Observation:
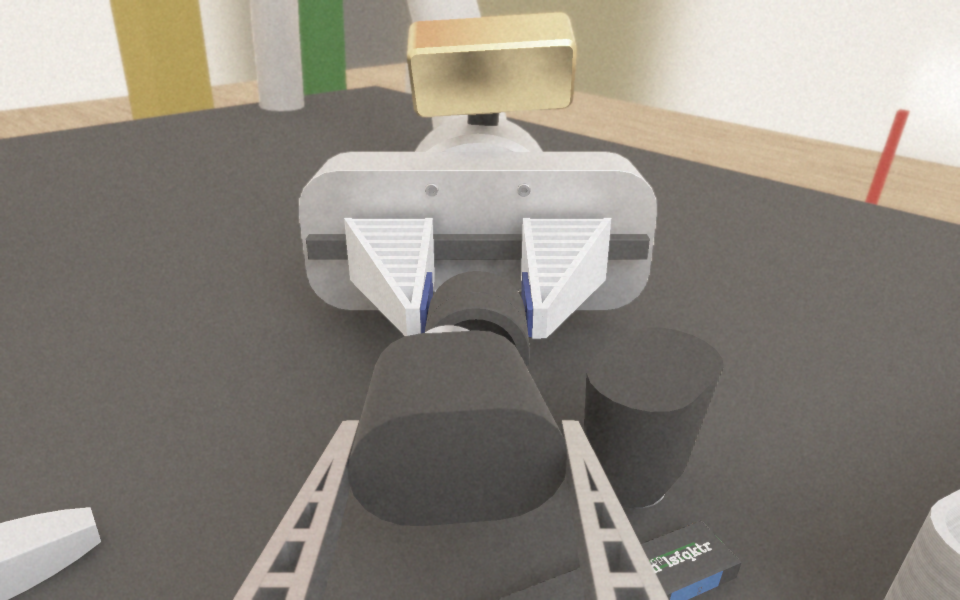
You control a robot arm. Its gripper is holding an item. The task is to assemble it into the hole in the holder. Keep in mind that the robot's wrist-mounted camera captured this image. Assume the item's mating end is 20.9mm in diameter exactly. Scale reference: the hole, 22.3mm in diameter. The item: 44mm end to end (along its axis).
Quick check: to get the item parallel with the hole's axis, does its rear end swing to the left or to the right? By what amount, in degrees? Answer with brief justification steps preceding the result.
Leading end at (447, 358)
30 mm back along its center line: (455, 426)
If it were straight, that would be at (441, 426)
The difference has a component of 14.1 px to the right
At about 4.42 px/mm, that's 14.1 / 4.42 = 3.2 mm
Its rear end leans asin(3.2 / 30) = 6° that way, so its leading end points to the left
Answer: Left, 6°
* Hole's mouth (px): (476, 355)
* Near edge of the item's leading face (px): (448, 325)
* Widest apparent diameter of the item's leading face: 74 px
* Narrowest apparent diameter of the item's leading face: 63 px
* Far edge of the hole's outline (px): (473, 389)
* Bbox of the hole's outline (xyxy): [435, 319, 516, 389]
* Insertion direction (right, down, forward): [0.00, -0.44, 0.90]
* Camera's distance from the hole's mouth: 17.8 cm
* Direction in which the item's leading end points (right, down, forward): [-0.11, -0.44, 0.89]
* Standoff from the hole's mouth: 2.9 mm
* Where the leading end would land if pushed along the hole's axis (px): (448, 352)
